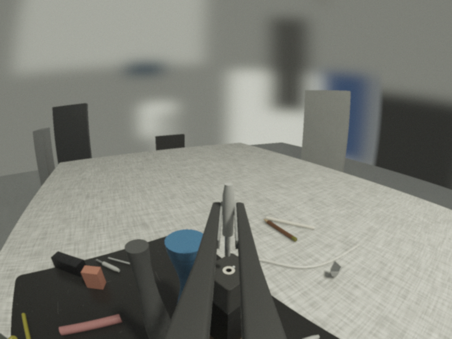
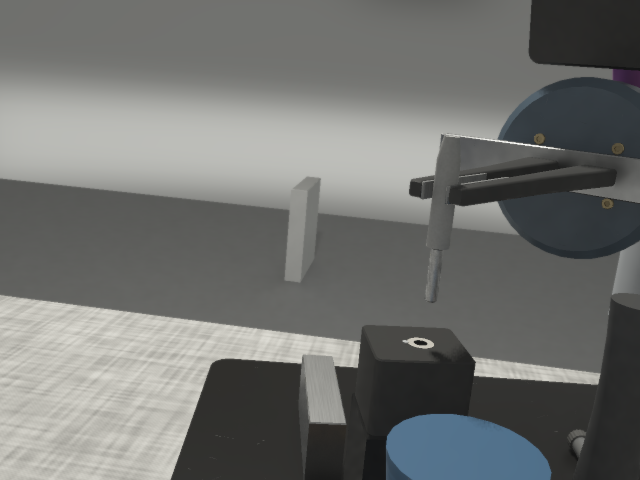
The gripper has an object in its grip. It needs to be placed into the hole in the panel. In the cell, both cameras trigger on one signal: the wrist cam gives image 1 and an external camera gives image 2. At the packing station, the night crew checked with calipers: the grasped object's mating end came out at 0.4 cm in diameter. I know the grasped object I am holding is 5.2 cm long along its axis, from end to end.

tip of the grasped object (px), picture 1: [227, 255]
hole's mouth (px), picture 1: [228, 270]
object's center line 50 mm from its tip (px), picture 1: [228, 187]
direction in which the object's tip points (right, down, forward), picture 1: [-0.01, 0.96, 0.28]
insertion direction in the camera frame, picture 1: [-0.01, 0.96, 0.28]
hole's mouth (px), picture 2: [420, 343]
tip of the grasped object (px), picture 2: [430, 301]
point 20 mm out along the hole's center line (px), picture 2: [428, 284]
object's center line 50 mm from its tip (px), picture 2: [450, 144]
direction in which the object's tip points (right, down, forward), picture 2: [-0.08, 0.97, 0.24]
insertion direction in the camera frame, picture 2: [-0.08, 0.97, 0.24]
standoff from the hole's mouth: 14.5 mm
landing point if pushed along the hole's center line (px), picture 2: [425, 343]
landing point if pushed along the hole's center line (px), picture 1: [227, 270]

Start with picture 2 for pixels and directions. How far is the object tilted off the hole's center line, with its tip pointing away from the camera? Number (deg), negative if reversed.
0

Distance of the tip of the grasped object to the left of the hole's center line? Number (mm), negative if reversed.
-1.5

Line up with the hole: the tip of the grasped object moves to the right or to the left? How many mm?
left, 1.5 mm

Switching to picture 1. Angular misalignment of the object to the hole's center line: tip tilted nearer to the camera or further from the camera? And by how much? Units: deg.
0°

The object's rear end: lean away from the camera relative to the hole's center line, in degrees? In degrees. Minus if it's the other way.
0
